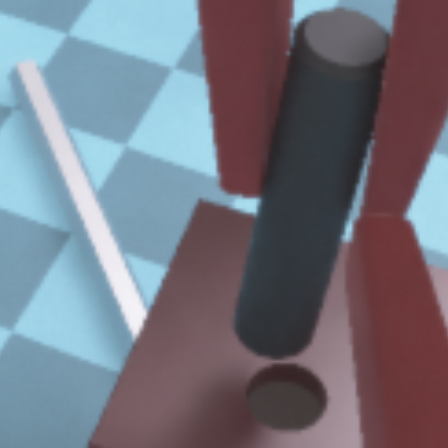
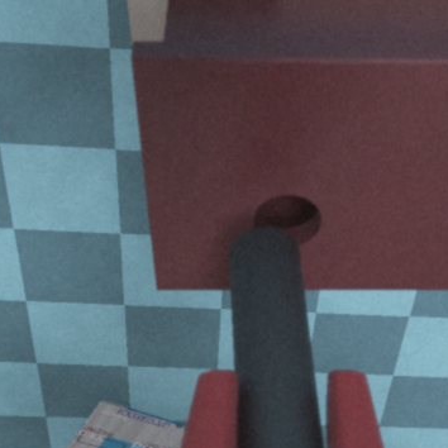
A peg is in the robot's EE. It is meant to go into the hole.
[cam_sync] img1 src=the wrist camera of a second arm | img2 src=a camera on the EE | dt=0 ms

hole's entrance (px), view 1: (286, 396)
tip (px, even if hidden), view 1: (272, 329)
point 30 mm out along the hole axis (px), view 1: (317, 245)
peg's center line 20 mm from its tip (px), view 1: (299, 225)
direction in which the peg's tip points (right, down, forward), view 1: [-0.07, 0.69, 0.72]
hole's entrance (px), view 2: (287, 221)
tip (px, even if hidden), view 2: (263, 248)
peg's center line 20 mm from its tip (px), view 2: (273, 358)
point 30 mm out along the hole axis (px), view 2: (294, 379)
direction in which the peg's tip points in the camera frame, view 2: [-0.07, -0.73, 0.68]
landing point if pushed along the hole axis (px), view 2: (263, 206)
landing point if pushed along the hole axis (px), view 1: (265, 370)

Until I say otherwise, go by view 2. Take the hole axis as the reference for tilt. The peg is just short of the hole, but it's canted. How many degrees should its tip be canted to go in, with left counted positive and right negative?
-3°

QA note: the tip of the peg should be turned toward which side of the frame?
Right

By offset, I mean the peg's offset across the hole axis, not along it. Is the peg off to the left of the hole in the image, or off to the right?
It's off to the left.

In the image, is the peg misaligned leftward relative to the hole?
Yes

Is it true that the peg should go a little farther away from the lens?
Yes

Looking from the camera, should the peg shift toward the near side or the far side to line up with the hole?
Far side

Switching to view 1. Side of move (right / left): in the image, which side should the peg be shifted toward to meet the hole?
Right

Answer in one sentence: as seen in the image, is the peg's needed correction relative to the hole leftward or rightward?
Its needed correction is rightward.
